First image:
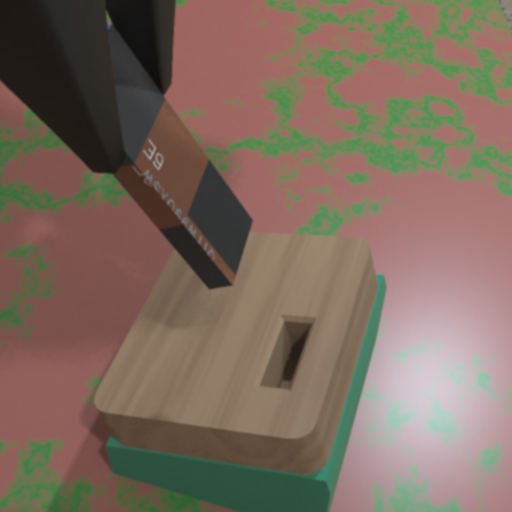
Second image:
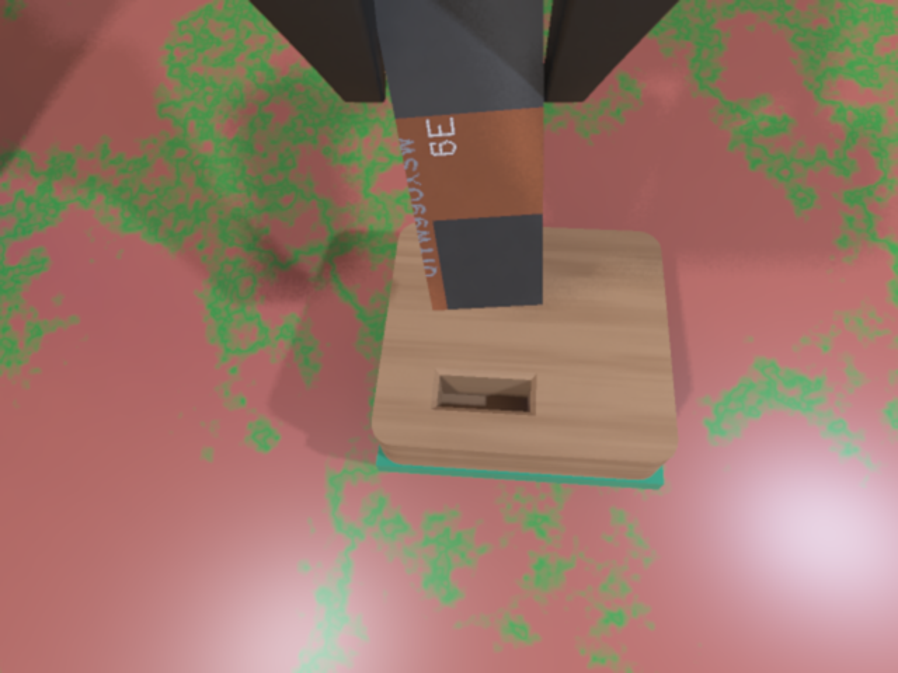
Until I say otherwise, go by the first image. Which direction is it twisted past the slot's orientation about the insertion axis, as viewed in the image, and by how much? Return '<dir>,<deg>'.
counterclockwise,4

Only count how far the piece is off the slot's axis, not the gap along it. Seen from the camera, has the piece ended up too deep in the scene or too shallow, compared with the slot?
Too deep

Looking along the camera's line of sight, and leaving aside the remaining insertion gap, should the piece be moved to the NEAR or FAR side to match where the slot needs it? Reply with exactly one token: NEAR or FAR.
NEAR

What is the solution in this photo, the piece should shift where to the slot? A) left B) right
B

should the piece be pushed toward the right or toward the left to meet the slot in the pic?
toward the right

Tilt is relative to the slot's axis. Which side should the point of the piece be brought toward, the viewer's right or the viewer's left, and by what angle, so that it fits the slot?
The viewer's left, 14°

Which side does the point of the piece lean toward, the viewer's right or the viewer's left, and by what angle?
The viewer's right, 14°
